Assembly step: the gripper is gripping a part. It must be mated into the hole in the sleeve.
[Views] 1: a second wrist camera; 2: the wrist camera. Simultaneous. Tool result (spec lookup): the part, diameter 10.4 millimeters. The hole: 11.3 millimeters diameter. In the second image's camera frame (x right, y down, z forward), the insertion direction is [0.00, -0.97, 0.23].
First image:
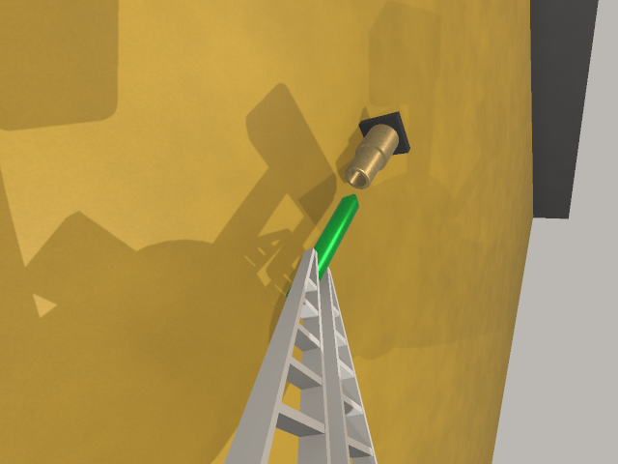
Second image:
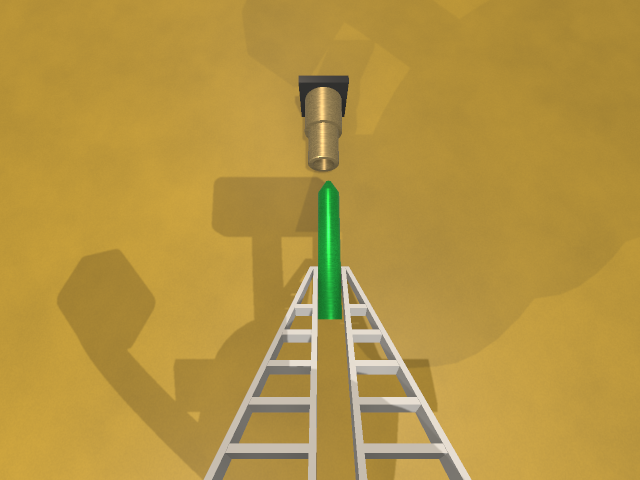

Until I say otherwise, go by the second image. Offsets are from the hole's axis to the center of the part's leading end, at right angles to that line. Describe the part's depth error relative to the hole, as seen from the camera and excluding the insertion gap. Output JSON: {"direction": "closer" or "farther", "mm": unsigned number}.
{"direction": "closer", "mm": 3}

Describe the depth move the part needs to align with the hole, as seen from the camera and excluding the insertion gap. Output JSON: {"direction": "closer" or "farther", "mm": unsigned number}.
{"direction": "farther", "mm": 3}

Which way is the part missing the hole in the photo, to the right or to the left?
It's missing it to the right.

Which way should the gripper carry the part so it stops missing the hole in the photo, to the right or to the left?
It should carry it to the left.

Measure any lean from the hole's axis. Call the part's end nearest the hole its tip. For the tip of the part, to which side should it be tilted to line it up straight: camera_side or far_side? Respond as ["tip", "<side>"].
["tip", "camera_side"]

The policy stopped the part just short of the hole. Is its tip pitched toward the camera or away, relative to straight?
Its tip is pitched away from the camera.
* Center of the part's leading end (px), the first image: (354, 195)
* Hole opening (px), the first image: (356, 179)
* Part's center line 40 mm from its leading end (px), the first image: (322, 254)
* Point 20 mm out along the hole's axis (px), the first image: (340, 203)
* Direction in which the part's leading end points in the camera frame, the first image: [0.46, -0.75, 0.47]
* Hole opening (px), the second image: (323, 164)
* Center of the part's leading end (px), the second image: (328, 182)
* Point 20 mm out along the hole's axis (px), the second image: (323, 200)
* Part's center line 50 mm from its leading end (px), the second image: (329, 283)
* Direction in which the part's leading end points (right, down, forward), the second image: [0.00, -0.96, 0.29]
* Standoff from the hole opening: 11 mm
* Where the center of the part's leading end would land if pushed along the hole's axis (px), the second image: (328, 161)
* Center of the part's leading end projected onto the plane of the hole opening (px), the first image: (362, 182)
